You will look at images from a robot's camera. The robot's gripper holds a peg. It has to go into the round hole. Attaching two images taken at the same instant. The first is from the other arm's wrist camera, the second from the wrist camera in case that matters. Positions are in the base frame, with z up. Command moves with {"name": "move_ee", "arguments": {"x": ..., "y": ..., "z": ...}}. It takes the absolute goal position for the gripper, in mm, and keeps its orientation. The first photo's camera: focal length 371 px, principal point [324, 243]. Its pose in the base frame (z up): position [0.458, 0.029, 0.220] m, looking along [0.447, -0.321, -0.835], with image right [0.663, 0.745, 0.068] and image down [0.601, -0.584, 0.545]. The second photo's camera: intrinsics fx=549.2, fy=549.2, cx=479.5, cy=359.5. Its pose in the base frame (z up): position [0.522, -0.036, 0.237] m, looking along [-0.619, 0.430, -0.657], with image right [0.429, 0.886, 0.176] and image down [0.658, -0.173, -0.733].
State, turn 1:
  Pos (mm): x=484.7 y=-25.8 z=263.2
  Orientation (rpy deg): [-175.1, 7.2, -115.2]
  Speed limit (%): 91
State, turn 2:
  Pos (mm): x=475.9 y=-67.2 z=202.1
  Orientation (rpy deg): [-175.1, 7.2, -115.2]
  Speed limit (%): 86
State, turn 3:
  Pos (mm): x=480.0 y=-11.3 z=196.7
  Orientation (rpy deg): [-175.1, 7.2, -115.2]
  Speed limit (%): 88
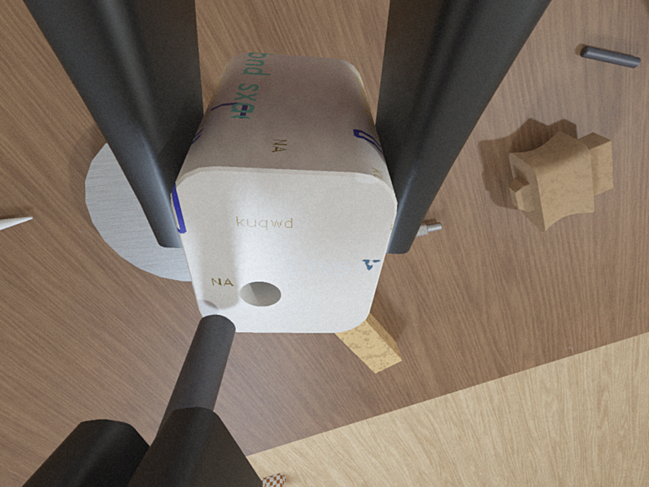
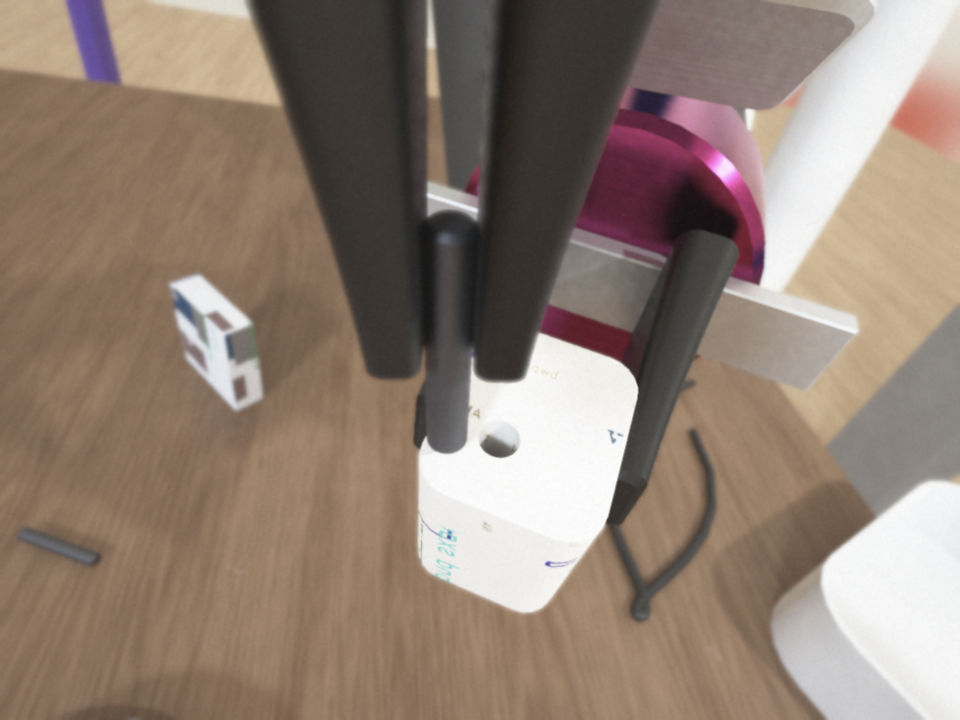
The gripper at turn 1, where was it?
x=484.7 y=-25.8 z=263.2

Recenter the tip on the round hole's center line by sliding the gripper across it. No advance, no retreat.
{"name": "move_ee", "arguments": {"x": 481.5, "y": -3.7, "z": 197.7}}

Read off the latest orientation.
[-175.1, 7.2, -115.2]
